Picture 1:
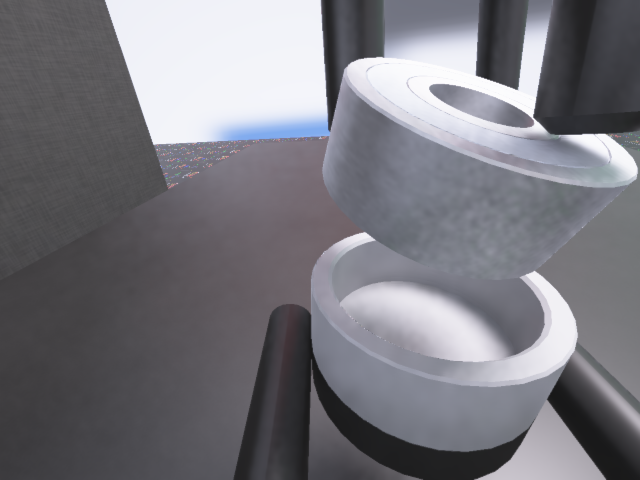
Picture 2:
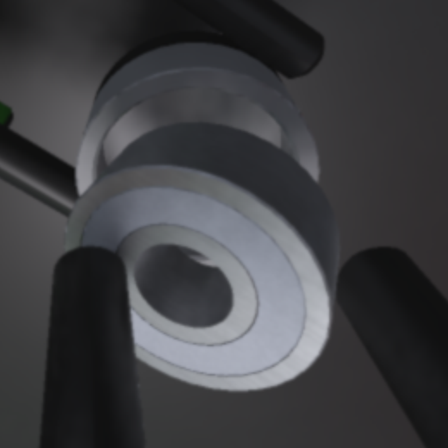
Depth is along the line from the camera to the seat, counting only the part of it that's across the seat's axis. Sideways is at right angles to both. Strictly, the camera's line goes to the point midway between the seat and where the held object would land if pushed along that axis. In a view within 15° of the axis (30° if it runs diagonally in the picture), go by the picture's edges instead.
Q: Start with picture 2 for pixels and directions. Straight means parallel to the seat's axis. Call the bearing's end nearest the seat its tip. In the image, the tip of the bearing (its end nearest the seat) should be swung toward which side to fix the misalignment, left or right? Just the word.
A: left
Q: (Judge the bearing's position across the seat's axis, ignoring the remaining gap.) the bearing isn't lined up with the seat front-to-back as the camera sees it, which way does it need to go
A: back, away from the camera
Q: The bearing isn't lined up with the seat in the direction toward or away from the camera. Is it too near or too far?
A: Too near
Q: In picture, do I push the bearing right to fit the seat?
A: No
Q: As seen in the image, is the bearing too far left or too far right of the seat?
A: Too far right
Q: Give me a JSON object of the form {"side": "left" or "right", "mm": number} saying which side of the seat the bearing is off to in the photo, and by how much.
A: {"side": "right", "mm": 2}
